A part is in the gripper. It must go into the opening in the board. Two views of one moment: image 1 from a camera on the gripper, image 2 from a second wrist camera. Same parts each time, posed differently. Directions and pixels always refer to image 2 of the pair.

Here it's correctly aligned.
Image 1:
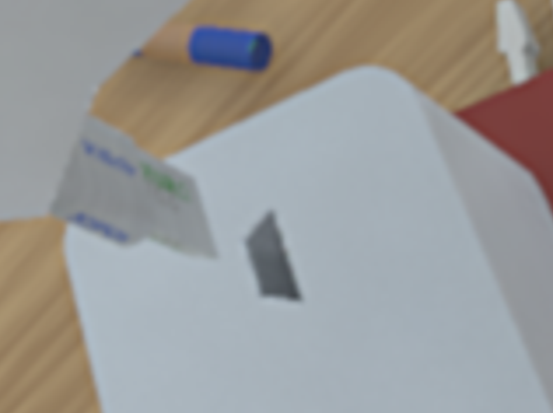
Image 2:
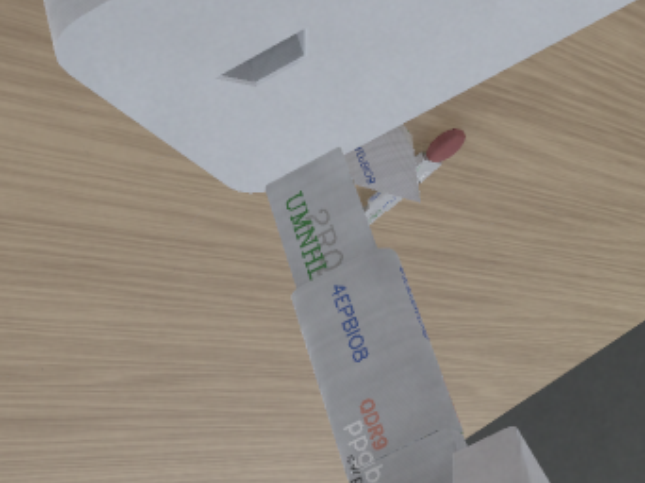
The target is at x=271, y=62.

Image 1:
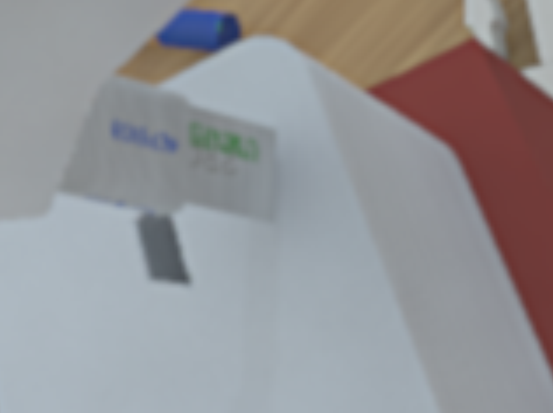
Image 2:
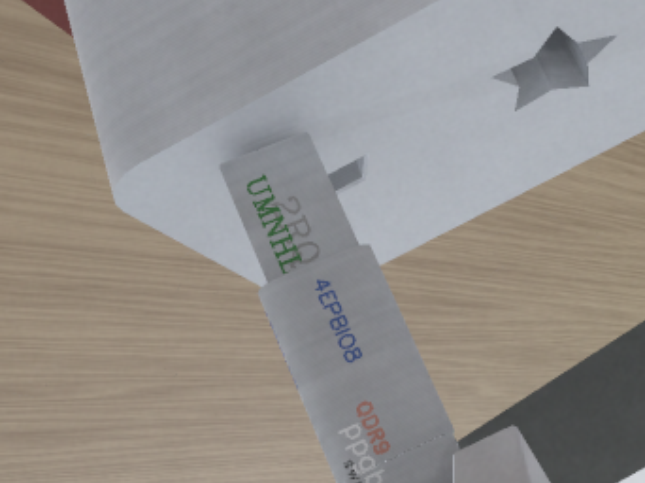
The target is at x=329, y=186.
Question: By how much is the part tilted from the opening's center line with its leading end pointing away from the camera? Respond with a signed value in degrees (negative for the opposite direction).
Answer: -10
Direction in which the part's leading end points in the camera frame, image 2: [-0.42, -0.86, 0.30]
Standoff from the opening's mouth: 0.7 mm

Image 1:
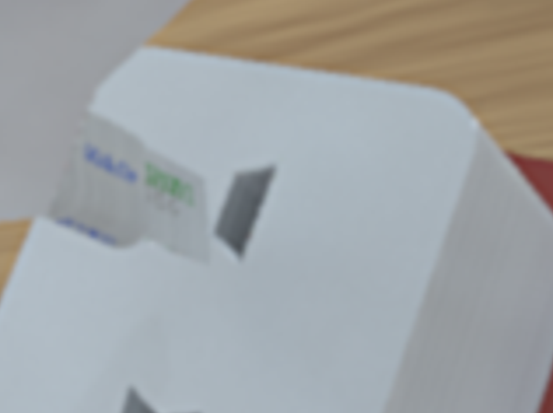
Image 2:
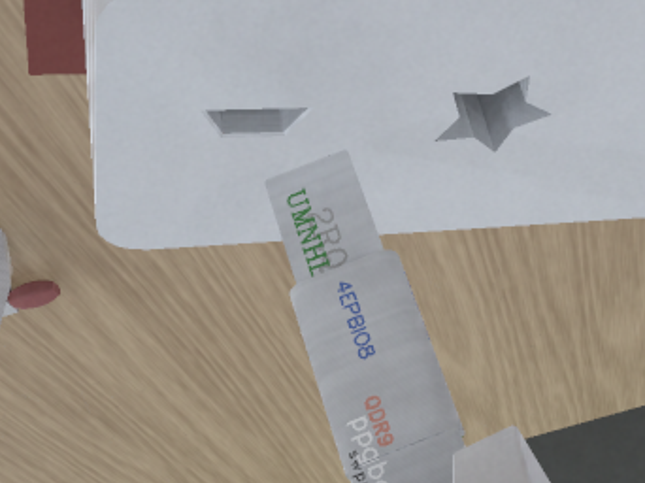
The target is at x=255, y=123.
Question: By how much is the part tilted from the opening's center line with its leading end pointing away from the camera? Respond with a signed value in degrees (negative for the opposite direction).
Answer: -3
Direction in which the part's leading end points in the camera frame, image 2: [-0.34, -0.81, 0.49]
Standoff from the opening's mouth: 7.4 mm

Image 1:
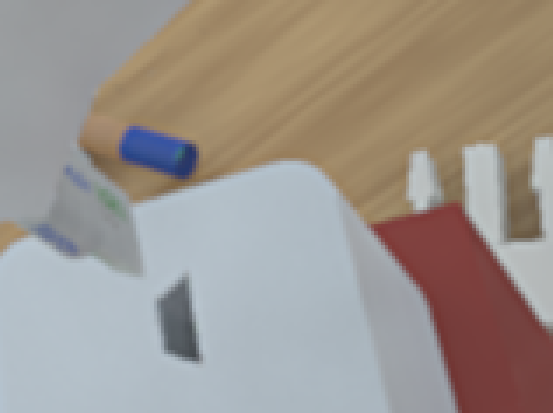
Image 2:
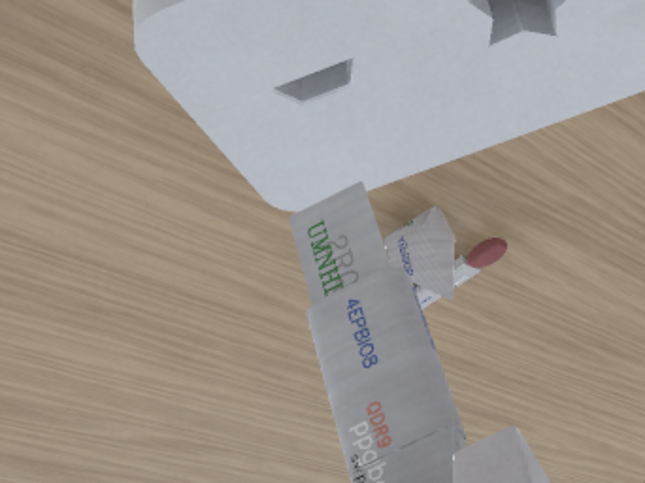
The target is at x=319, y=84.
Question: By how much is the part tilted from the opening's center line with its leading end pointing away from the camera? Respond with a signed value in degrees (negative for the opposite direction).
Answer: +4
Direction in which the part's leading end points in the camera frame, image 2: [-0.29, -0.71, 0.64]
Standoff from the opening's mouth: 23.7 mm

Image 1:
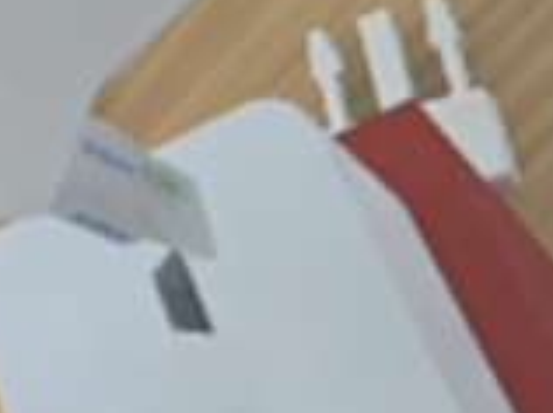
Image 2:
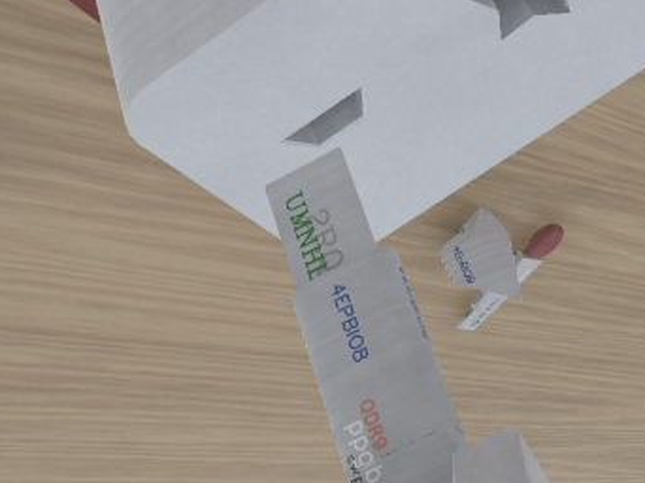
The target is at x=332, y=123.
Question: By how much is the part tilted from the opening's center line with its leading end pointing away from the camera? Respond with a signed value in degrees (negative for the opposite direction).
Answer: -8
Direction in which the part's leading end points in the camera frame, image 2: [-0.34, -0.81, 0.49]
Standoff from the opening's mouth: 11.8 mm

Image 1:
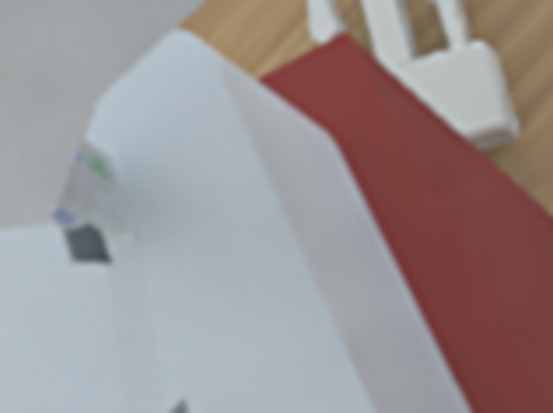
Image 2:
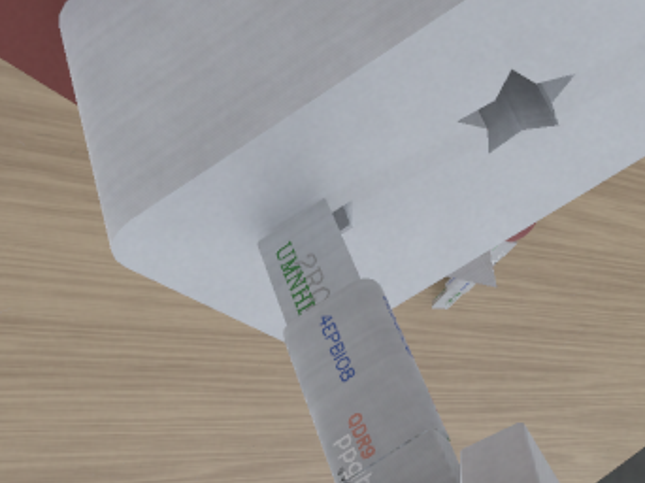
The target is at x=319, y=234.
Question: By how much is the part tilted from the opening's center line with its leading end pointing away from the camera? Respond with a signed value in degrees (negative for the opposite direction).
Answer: +8
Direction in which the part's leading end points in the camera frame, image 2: [-0.37, -0.66, 0.65]
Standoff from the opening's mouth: 0.7 mm
